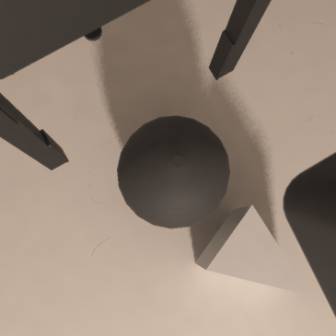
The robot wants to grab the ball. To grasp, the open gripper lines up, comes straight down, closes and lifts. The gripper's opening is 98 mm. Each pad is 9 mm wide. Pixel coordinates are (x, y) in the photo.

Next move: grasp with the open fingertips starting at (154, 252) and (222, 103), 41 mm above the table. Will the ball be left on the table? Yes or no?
No
